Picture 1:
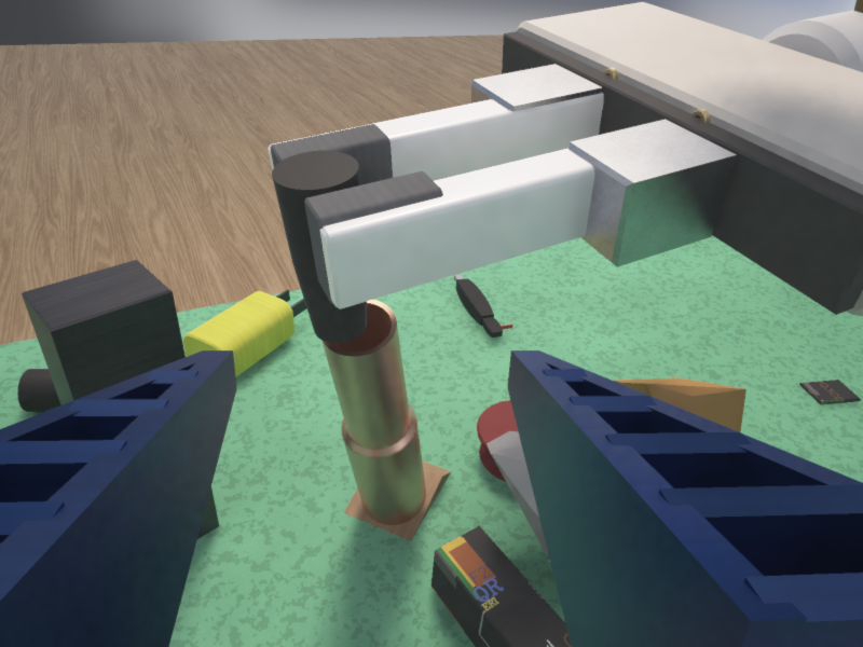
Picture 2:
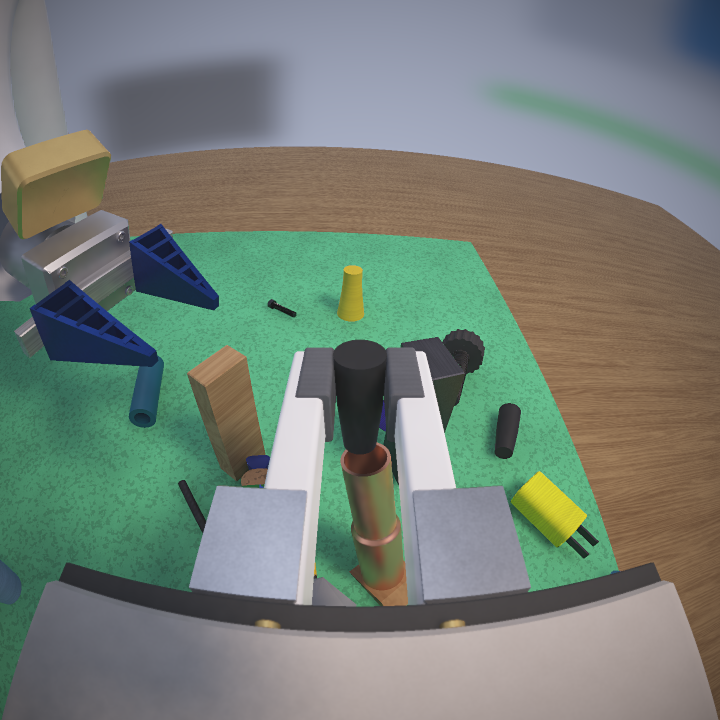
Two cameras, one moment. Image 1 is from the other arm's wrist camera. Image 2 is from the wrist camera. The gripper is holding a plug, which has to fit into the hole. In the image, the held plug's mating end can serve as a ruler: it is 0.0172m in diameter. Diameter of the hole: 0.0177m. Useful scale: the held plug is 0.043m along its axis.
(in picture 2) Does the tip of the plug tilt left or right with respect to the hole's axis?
Left
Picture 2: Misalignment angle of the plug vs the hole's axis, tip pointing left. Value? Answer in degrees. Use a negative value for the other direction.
6
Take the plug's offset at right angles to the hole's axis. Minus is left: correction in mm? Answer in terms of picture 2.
1 mm
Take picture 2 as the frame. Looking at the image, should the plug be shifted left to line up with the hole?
No
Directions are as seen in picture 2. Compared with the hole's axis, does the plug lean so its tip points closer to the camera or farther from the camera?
Farther
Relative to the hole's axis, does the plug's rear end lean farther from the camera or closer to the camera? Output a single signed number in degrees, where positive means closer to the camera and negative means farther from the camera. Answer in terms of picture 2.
5
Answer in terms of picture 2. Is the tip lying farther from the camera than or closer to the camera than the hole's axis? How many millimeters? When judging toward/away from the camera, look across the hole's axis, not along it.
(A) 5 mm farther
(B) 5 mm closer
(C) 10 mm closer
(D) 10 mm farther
A
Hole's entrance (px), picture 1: [358, 326]
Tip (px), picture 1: [340, 325]
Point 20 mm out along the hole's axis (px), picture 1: [346, 271]
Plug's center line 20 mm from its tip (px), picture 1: [330, 260]
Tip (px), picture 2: [359, 442]
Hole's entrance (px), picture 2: [365, 458]
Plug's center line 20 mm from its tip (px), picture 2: [359, 405]
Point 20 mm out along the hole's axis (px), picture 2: [359, 420]
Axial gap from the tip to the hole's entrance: 5 mm
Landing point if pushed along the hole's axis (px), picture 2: [361, 450]
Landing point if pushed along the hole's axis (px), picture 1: [343, 337]
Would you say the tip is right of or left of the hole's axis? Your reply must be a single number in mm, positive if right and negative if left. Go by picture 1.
-5
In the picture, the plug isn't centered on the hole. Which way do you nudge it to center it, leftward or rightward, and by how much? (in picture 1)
Rightward, 5 mm
